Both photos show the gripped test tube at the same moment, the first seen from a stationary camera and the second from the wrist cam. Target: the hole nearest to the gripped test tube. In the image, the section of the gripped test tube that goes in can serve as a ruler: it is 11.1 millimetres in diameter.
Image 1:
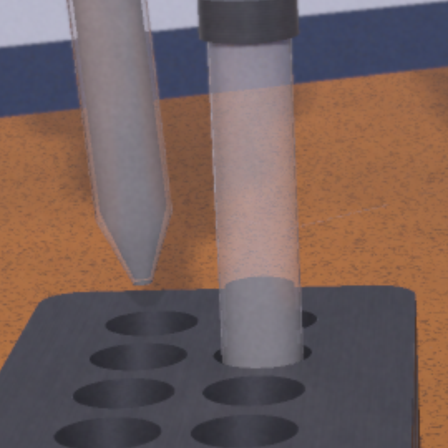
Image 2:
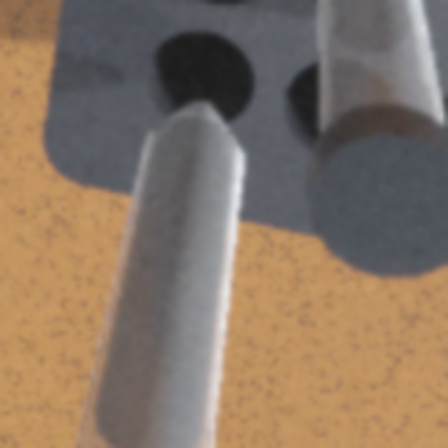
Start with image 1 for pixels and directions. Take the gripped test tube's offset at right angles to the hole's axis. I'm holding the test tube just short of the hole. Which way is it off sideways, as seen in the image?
Left.
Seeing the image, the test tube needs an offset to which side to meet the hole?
The right
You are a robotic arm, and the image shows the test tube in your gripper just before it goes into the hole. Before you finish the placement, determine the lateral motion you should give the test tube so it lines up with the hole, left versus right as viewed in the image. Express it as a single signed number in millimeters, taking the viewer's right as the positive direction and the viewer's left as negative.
+1.0 mm
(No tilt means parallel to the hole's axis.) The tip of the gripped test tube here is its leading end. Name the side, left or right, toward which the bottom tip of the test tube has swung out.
right
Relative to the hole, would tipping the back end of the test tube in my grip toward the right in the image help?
Yes
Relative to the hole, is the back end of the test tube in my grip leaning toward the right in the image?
No
